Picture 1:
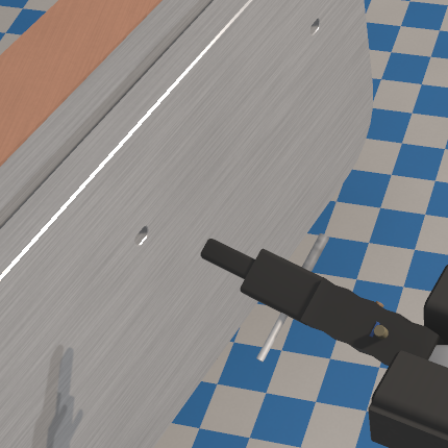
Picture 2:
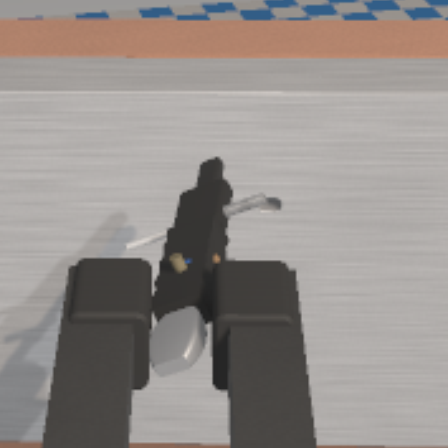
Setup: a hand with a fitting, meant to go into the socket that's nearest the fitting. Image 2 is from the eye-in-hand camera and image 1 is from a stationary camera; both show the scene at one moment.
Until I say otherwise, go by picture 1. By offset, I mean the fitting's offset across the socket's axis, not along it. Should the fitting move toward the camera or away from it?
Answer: away

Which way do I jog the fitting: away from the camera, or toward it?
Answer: away

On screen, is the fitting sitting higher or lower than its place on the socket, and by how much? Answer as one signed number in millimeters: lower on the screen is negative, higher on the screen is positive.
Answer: +2.3 mm

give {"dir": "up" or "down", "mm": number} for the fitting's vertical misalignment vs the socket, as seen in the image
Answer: {"dir": "up", "mm": 2.3}

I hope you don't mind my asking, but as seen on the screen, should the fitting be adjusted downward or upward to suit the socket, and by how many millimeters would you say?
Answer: Downward, 2.3 mm

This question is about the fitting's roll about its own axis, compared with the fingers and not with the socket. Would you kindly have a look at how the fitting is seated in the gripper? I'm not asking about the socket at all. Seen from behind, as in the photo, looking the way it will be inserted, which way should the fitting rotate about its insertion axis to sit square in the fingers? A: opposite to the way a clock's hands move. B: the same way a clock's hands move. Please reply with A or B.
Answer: B

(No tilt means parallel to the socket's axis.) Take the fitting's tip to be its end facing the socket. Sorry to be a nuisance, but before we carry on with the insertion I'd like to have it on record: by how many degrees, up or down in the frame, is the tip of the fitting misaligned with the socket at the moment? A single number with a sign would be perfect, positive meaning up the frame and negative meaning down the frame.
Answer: +5°

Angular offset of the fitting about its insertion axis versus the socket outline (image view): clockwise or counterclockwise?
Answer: counterclockwise

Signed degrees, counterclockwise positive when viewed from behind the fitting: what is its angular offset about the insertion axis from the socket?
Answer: +24
